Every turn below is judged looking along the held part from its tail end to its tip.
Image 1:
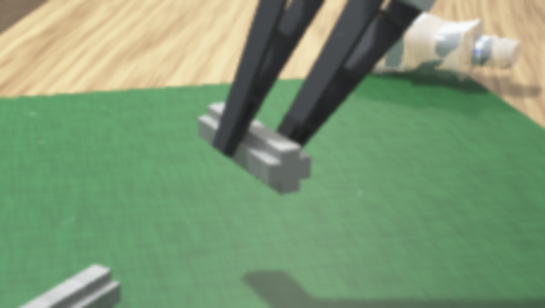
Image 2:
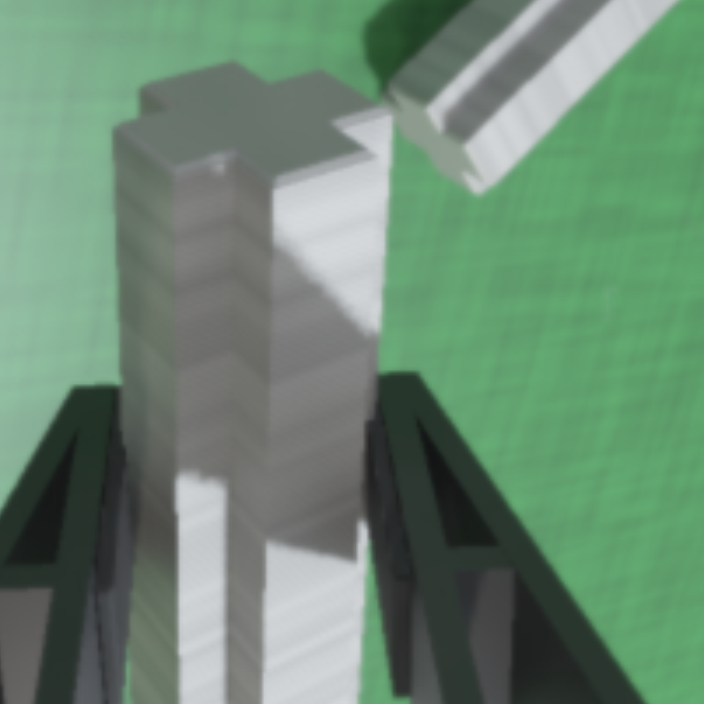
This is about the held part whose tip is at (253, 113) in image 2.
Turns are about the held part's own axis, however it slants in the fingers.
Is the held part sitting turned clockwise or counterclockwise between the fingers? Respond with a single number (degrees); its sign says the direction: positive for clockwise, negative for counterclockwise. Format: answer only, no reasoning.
+31
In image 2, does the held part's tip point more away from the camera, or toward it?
Toward
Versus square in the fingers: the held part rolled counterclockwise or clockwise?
Clockwise
